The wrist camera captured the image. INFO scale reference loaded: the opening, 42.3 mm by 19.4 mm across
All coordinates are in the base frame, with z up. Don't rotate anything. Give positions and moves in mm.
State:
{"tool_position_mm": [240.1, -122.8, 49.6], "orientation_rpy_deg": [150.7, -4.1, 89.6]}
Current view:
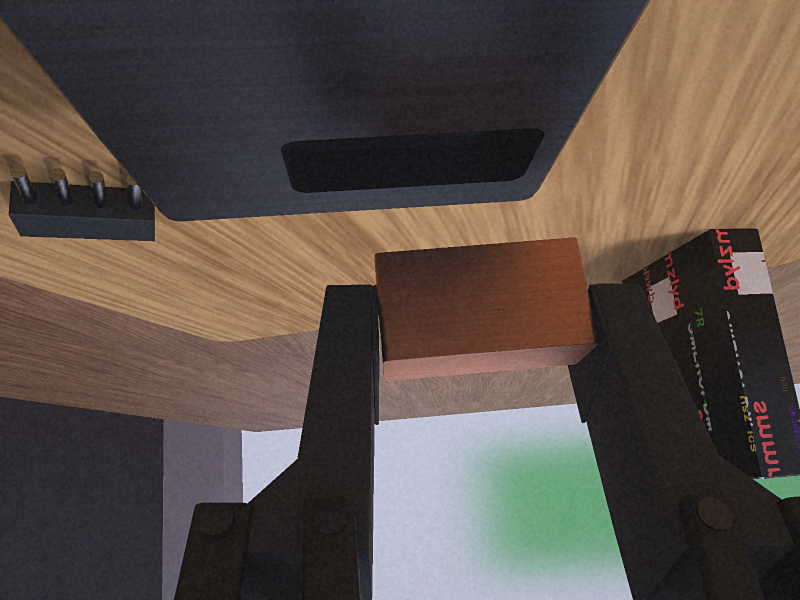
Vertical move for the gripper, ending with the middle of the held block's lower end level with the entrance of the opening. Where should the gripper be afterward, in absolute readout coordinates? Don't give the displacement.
[240.1, -122.8, 38.1]
